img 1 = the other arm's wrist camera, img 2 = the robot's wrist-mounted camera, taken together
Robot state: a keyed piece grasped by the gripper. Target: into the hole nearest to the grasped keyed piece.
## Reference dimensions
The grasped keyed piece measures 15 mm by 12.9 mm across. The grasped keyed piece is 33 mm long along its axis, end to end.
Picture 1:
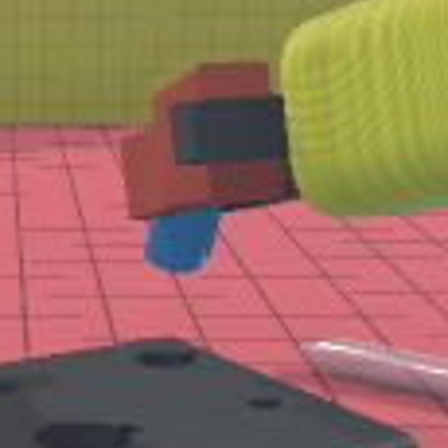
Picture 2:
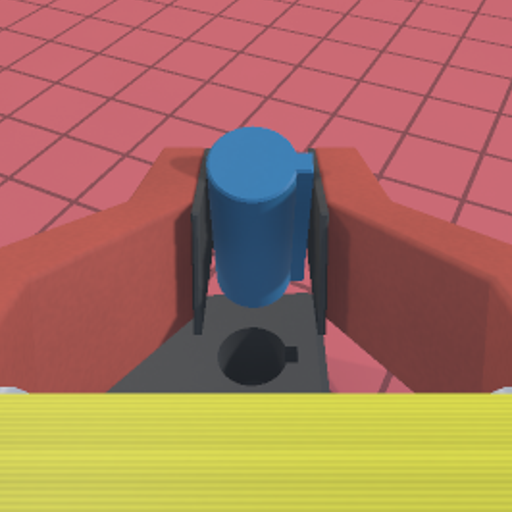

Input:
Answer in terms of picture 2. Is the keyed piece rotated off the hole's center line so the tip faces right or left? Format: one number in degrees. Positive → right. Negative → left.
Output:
0

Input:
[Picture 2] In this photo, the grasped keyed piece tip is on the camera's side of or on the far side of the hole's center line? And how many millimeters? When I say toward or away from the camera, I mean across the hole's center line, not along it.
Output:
1 mm to the camera's side

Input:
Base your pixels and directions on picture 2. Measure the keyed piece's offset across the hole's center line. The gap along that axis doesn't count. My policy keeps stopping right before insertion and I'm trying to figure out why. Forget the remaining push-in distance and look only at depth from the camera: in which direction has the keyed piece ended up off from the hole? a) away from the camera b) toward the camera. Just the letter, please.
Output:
b

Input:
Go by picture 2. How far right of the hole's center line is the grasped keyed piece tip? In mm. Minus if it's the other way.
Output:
1

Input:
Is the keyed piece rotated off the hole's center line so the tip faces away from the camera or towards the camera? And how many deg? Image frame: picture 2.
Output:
18 degrees away

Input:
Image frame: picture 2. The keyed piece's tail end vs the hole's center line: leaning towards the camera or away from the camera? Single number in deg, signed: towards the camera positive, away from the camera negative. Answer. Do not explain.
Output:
18
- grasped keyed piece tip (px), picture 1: (172, 258)
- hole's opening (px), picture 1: (163, 359)
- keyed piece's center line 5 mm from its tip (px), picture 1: (177, 237)
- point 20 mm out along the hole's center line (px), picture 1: (166, 269)
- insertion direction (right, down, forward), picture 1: [0.01, 0.96, 0.29]
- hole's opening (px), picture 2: (252, 355)
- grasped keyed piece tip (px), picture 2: (253, 272)
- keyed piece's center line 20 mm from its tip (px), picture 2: (252, 212)
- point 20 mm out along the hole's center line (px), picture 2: (249, 278)
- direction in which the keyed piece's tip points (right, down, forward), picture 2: [0.00, 0.67, 0.74]
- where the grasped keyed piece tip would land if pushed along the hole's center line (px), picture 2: (256, 360)
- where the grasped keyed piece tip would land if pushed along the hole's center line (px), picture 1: (169, 360)

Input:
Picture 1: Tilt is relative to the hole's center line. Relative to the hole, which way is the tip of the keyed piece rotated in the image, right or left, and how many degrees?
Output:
Left, 11 degrees

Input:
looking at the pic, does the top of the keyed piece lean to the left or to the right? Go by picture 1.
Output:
right

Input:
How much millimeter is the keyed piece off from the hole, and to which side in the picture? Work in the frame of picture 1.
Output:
1 mm to the right

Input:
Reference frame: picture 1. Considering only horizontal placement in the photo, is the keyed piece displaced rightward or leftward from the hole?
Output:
It's displaced rightward.
